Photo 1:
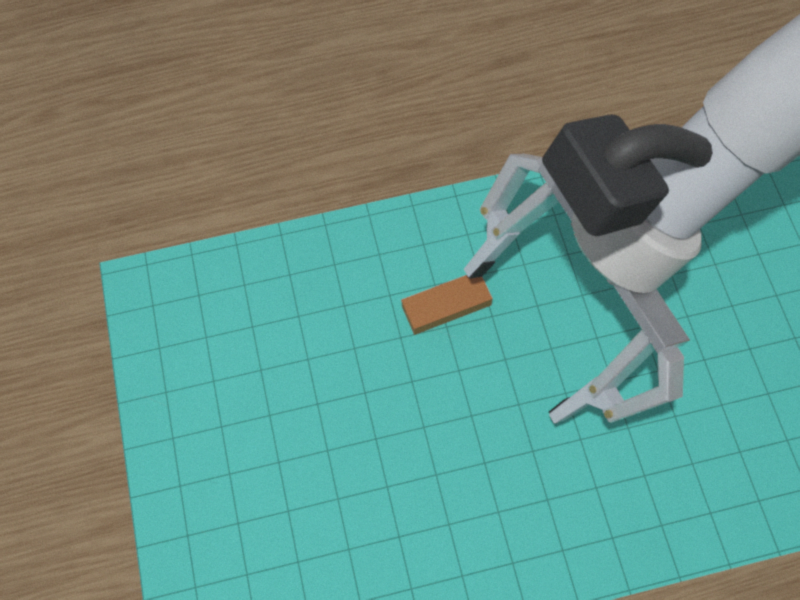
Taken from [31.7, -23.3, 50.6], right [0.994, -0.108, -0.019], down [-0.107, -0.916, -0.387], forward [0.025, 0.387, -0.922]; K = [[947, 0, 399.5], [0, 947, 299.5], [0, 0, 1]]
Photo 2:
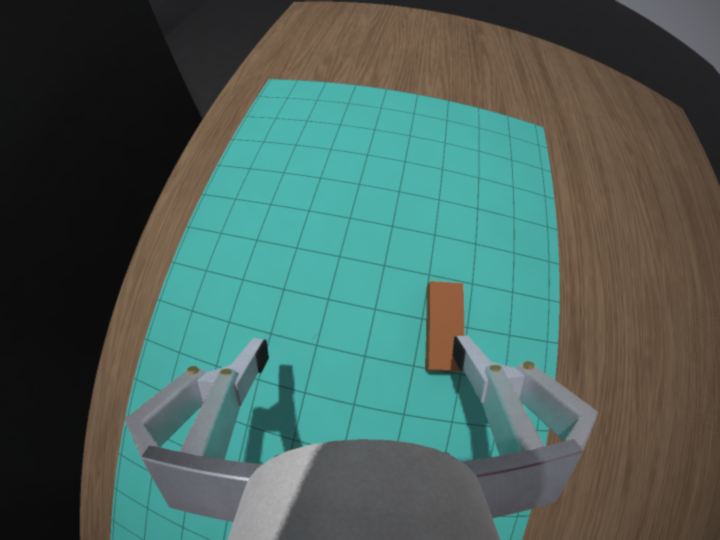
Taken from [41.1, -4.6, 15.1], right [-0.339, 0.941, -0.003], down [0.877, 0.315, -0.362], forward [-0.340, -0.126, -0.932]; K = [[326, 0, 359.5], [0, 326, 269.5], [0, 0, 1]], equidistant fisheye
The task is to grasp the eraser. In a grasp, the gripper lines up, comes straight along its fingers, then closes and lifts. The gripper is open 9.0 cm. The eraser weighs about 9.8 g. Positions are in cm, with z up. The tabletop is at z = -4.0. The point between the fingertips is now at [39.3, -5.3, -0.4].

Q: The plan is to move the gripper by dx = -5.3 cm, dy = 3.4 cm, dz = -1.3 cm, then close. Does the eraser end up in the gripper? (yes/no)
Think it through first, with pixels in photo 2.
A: Open fingertips: [369, 282] and [520, 279]
Their height above the table: 2.4 cm
Way in: clear.
Between the pads: nothing. They close 1.1 cm short of it.
Answer: no

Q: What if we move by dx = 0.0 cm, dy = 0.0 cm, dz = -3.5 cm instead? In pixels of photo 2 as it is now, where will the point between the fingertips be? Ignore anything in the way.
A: [360, 357]

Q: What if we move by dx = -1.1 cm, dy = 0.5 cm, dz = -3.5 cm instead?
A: [375, 342]

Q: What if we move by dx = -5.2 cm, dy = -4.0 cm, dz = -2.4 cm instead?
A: [326, 249]

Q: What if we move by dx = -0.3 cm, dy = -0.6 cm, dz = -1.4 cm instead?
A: [351, 344]

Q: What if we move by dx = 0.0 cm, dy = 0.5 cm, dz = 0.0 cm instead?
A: [369, 352]
